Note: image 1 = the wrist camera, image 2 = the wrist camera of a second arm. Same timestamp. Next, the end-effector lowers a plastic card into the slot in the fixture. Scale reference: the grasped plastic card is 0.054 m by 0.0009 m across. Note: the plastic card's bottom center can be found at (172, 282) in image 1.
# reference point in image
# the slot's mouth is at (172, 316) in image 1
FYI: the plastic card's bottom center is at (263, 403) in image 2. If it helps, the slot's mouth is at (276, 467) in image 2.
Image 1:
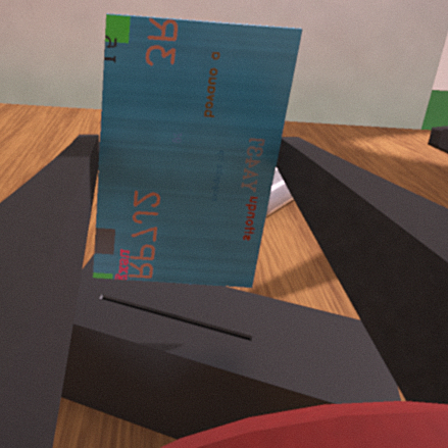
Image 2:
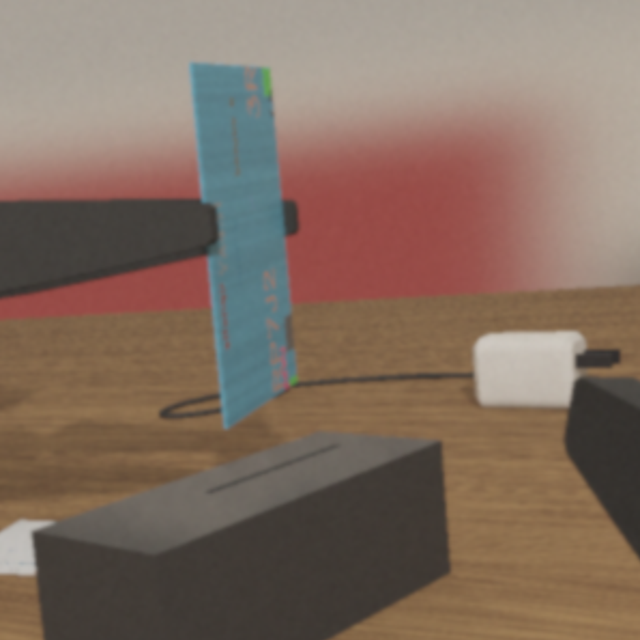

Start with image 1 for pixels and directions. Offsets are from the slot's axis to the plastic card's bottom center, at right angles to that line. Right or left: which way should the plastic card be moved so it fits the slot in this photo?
right
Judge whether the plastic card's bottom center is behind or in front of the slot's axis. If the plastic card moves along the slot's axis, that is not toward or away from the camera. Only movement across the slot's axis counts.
in front
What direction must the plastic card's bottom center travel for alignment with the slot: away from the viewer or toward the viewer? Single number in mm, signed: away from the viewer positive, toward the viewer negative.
2.6
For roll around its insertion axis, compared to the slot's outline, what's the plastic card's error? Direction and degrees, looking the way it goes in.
Counterclockwise 18.7°
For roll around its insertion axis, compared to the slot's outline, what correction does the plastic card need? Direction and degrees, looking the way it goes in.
Clockwise 18.7°
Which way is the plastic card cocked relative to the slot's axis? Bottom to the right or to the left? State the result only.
left
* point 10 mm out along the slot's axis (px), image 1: (174, 293)
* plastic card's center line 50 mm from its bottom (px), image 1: (189, 144)
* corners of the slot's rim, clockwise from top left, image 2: (208, 491), (333, 445), (338, 446), (212, 491)
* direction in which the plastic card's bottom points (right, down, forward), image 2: [0.12, 0.98, 0.16]
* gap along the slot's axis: 16.6 mm
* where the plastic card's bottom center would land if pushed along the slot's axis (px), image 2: (269, 466)
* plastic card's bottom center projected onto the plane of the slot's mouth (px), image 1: (169, 321)
